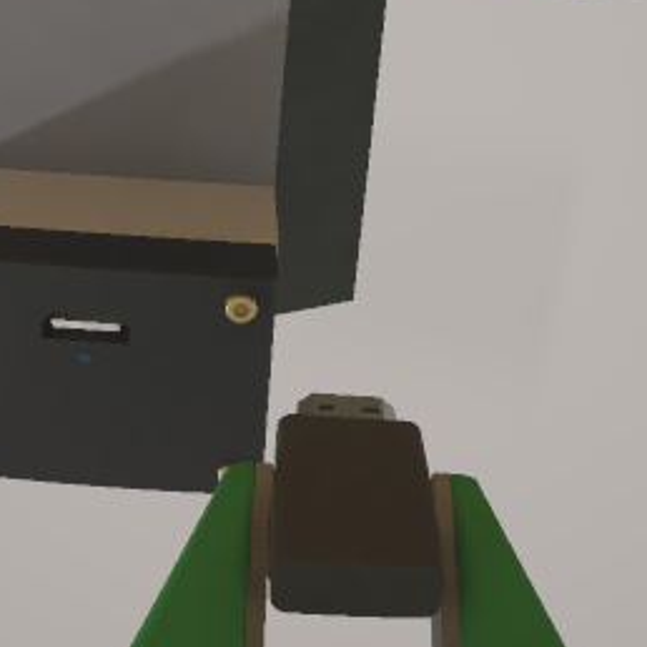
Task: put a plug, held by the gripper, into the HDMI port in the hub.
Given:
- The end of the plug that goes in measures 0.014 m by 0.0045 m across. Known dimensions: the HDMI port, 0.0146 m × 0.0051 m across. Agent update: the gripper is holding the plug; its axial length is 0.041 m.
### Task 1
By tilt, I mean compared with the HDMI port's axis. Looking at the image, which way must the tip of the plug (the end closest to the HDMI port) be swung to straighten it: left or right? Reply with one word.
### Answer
left

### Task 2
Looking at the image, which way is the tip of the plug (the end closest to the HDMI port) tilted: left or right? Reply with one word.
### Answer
right

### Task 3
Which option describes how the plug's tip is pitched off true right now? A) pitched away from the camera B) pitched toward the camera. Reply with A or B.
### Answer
A

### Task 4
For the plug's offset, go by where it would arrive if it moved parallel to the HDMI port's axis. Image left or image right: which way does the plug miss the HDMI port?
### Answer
Image right

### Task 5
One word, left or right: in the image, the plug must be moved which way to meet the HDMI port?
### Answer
left

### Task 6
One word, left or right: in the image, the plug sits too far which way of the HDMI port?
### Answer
right
